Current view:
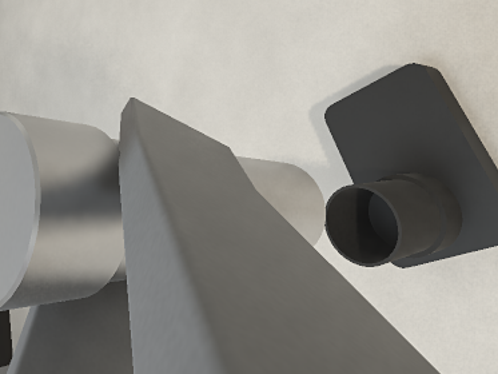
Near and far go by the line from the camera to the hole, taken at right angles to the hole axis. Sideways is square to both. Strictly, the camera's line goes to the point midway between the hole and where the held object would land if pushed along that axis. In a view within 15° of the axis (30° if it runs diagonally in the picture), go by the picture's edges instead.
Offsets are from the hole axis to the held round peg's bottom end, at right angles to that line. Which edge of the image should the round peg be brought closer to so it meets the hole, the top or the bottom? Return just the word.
bottom

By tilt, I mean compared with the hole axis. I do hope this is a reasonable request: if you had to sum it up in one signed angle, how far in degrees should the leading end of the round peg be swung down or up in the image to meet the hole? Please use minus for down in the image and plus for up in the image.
+4°

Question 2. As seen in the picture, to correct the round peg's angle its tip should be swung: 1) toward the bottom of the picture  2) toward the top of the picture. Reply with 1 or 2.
2

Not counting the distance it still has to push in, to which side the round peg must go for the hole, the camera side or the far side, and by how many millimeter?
To the far side, 15.4 mm.

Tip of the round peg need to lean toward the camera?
Yes

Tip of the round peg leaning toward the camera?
No

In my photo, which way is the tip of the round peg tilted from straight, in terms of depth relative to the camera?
Away from the camera
